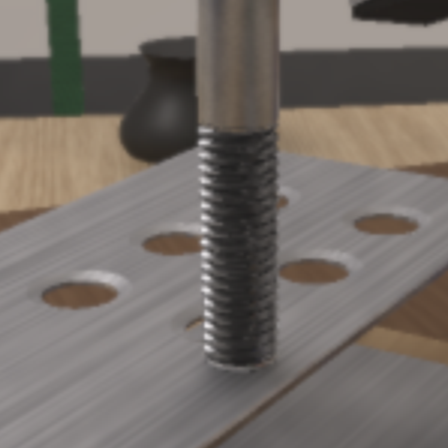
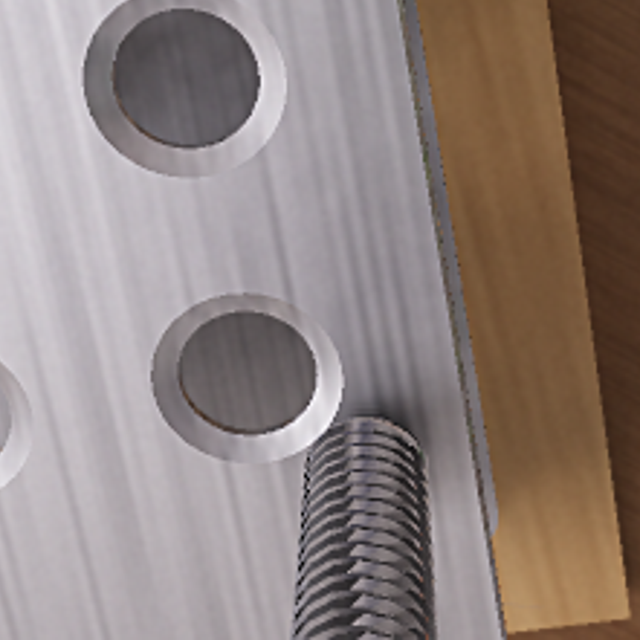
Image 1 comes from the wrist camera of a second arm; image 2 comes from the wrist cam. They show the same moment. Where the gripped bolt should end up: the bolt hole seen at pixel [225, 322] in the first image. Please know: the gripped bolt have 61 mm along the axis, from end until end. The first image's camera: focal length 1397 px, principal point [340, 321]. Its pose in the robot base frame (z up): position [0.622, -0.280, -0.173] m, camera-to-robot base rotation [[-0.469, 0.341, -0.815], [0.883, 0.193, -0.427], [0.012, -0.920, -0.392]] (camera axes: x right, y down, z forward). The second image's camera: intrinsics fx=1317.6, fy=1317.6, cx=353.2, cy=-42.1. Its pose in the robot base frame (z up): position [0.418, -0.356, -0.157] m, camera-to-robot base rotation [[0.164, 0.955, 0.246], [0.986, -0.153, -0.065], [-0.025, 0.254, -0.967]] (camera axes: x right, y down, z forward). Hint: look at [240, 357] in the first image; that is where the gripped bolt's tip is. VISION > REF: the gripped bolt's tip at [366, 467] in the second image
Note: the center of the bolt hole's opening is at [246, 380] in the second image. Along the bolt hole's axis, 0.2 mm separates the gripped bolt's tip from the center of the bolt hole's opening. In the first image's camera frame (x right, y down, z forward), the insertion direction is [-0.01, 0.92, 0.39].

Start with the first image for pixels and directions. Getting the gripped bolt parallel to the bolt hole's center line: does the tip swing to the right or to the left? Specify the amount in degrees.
0°
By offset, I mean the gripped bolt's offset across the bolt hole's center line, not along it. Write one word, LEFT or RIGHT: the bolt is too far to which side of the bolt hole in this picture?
RIGHT
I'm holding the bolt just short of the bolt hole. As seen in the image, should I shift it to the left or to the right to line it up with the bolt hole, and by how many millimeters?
To the left, 1.9 mm
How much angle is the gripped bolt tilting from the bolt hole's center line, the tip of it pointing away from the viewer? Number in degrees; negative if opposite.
0
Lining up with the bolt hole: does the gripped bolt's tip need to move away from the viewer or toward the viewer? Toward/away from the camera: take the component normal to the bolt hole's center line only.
away
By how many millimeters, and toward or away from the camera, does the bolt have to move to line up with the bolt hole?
11.9 mm away from the camera.
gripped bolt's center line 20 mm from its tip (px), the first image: [239, 209]
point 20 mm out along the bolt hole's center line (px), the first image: [222, 182]
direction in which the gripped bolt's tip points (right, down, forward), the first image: [-0.02, 0.92, 0.39]
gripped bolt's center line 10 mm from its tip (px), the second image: [365, 553]
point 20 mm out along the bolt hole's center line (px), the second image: [214, 556]
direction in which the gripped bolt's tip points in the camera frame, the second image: [0.02, -0.25, 0.97]
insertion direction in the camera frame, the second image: [0.02, -0.25, 0.97]
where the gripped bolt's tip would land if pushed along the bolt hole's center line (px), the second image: [366, 466]
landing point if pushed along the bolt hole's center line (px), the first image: [240, 358]
